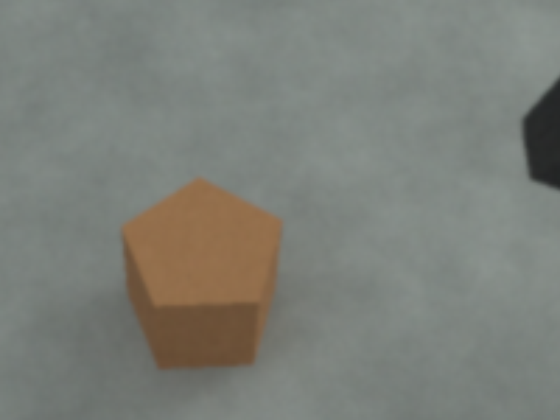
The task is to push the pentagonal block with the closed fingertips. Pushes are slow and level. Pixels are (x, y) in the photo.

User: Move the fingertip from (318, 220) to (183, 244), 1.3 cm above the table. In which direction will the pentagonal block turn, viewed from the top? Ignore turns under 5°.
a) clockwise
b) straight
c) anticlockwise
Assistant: c
